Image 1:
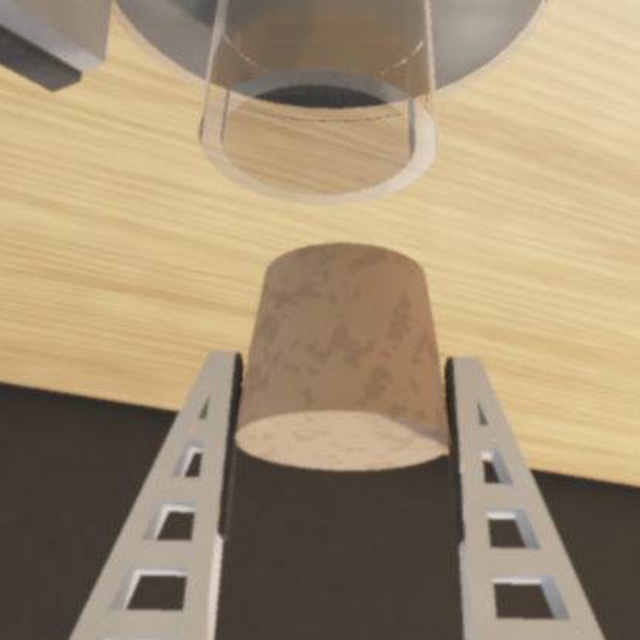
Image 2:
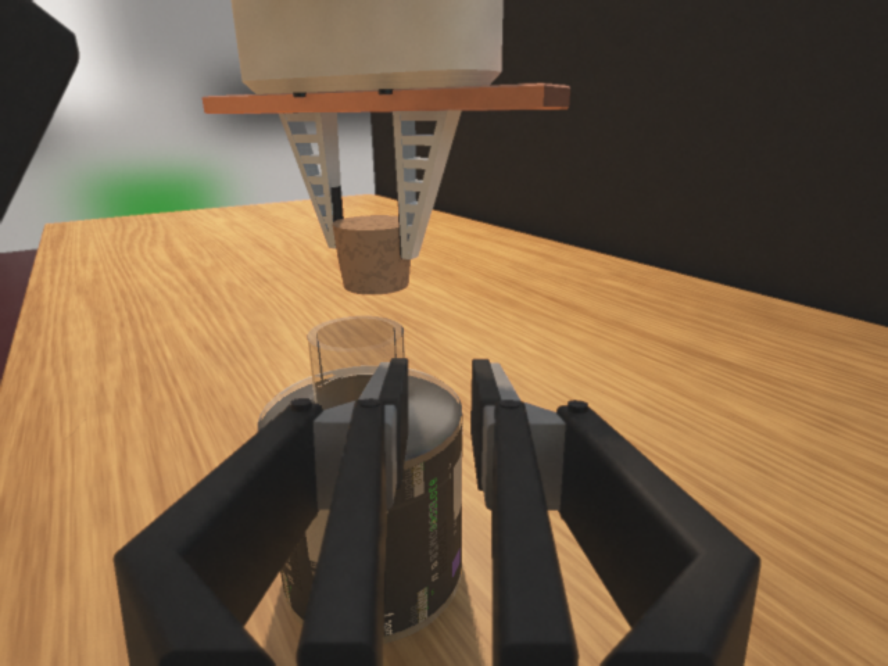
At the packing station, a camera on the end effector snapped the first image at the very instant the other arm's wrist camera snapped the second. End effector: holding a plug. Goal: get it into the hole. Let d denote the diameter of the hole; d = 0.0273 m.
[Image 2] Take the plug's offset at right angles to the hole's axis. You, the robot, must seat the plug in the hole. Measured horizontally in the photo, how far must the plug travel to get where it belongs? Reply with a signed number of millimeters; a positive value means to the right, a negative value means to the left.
-8.4 mm
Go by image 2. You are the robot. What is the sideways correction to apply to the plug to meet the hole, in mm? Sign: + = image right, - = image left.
-8.4 mm
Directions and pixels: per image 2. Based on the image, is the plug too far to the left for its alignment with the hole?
No
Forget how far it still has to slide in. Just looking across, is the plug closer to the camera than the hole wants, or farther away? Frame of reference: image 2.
farther away
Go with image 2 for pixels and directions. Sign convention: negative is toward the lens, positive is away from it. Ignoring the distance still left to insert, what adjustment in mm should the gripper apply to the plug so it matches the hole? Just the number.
-16.8
